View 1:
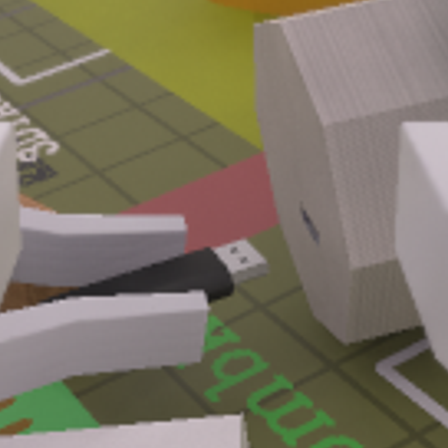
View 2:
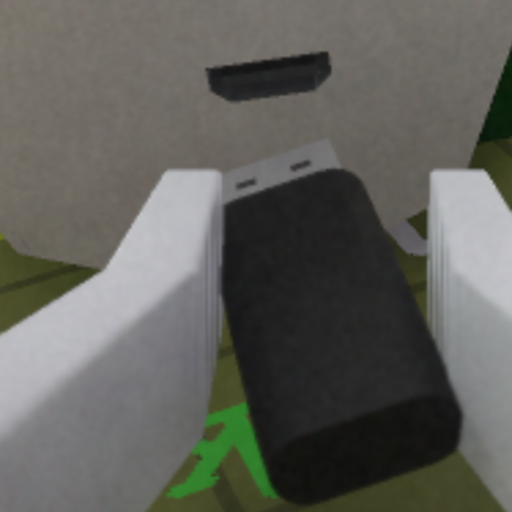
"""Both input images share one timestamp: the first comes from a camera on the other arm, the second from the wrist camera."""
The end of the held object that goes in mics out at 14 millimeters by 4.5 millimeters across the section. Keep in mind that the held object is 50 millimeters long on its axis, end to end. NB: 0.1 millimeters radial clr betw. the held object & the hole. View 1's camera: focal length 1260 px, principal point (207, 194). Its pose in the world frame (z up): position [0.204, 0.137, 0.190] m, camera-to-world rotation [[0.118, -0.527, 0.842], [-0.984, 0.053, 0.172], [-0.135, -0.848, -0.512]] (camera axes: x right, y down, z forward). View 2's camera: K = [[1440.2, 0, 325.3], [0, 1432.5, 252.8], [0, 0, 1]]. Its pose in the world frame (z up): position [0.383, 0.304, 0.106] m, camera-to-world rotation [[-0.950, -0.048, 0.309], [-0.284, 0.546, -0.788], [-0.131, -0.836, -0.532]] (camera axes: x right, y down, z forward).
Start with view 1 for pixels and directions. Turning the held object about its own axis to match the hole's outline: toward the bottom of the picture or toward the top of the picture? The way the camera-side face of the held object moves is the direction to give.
Down
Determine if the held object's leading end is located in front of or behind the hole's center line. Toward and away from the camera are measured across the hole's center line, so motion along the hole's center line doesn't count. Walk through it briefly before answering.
View 1: tip at (257, 258), hole at (310, 226)
View 2: tip at (273, 174), hole at (270, 78)
Let g be the gap along the axis, d the offset away from view 1's camera, and s the offset downward in view 1
s ≈ 4.3 mm
In view 1 it looks 13.2 mm out along the axis: 0.98 g + 0.19 d = 13.2
In view 2 it looks -0.1 mm across the axis (right is positive): -0.76 d + 0.65 s = -0.1
Solving: g = 12.7 mm, d = 3.8 mm
Answer: Behind
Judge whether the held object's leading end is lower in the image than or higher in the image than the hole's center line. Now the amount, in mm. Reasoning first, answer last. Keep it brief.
Tip at (257, 258), hole at (310, 226)
Gap along the axis ≈ 12.8 mm
Pushed straight in, it lands at (311, 245)
Its miss has a component of 18.8 px toward the bottom of the picture
Scale that way ≈ 4.41 px/mm
Offset = 18.8 / 4.41 = 4.3 mm
Answer: Lower, 4.3 mm
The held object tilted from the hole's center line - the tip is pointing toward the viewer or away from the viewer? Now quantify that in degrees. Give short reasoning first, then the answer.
If it were straight, the held object would be seen about 82° from end-on
It's seen about 75° from end-on
Its tail end leans 82 - 75 = 7° toward the viewer, so its tip points away from the viewer
Answer: Away, 7°
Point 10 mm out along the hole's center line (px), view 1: (267, 236)
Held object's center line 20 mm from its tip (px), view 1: (175, 285)
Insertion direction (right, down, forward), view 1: [0.97, -0.23, 0.12]
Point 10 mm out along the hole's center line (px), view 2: (271, 117)
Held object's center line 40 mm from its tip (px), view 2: (344, 382)
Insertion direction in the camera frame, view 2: [-0.05, -0.53, 0.85]
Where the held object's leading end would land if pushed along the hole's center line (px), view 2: (271, 122)
